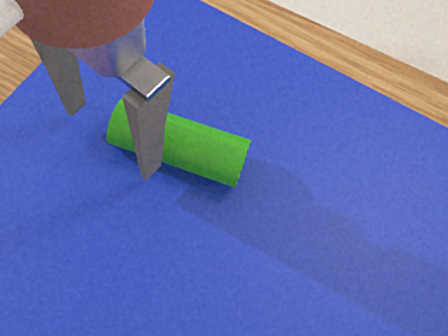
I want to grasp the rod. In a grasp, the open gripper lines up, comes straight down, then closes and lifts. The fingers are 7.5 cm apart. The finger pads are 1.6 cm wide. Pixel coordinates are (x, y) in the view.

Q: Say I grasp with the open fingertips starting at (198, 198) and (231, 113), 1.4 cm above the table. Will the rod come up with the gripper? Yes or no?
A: Yes
